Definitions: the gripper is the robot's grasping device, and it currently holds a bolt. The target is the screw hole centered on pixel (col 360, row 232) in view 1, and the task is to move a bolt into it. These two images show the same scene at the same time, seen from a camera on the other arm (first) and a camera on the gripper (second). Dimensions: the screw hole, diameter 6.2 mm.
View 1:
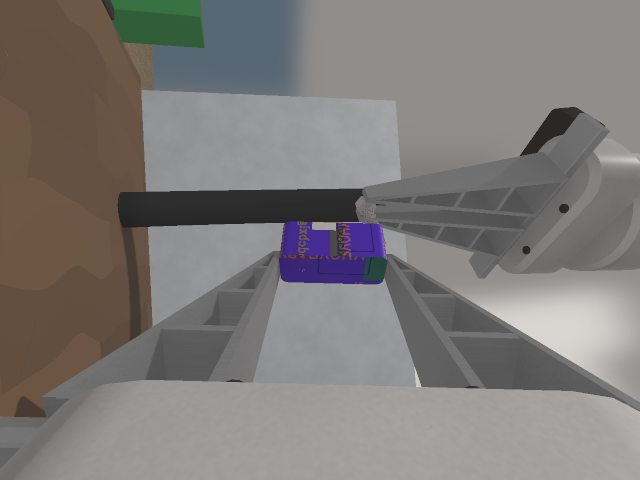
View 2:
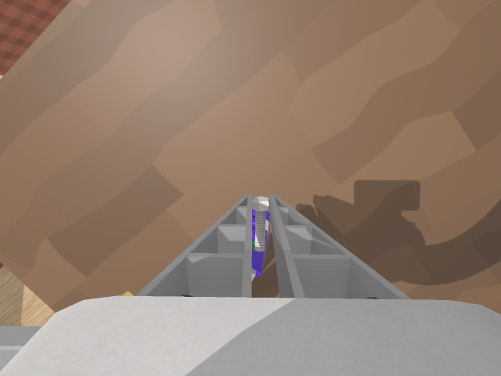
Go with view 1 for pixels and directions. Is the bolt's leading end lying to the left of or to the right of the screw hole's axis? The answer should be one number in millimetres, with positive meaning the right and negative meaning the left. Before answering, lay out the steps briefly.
Tip at [380, 244], screw hole at [360, 232]
Gap along the axis ≈ 0.7 mm
Pushed straight in, it lands at [380, 245]
Its miss has a component of 18.0 px to the right
Scale that way ≈ 2.15 px/mm
Offset = 18.0 / 2.15 = 8.4 mm
Answer: 8.4
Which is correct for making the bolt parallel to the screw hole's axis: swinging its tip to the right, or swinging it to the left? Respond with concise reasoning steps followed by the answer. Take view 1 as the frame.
Tip at [380, 244]
30 mm back along its center line: [365, 202]
If it were straight, that would be at [374, 204]
The difference has a component of 9.6 px to the left
At about 1.89 px/mm, that's 9.6 / 1.89 = 5.1 mm
Its back end leans asin(5.1 / 30) = 10° that way, so its tip points to the right
Answer: left
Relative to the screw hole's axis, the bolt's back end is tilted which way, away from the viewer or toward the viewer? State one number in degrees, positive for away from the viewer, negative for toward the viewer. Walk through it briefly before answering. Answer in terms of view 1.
Tip at [380, 244]
30 mm back along its center line: [365, 202]
If it were straight, that would be at [374, 204]
The difference has a component of 3.3 px toward the viewer
At about 1.43 px/mm, that's 3.3 / 1.43 = 2.3 mm
Its back end leans asin(2.3 / 30) = 4° that way, so its tip points away from the viewer
Answer: -4
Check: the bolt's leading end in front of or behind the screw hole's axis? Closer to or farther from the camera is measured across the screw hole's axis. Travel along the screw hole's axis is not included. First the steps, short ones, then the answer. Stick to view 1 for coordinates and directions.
View 1: tip at [380, 244], screw hole at [360, 232]
View 2: tip at [259, 249], screw hole at [248, 237]
Let g be the gap along the axis, d the offset away from view 1's camera, and s the offset to the right in view 1
s ≈ 8.3 mm
In view 1 it looks -6.5 mm out along the axis: 0.7 g - 0.71 d + 0.03 s = -6.5
In view 2 it looks 6.5 mm across the axis (right is positive): 0.94 d - 0.35 s = 6.5
Solving: g = 0.5 mm, d = 10.0 mm
Answer: behind
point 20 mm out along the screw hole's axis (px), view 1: [358, 204]
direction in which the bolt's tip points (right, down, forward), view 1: [0.16, 0.74, -0.65]
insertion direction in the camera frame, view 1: [-0.02, 0.72, -0.70]
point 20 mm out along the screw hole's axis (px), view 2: [249, 210]
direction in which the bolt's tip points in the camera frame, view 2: [-0.01, 0.96, 0.29]
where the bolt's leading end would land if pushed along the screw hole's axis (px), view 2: [259, 250]
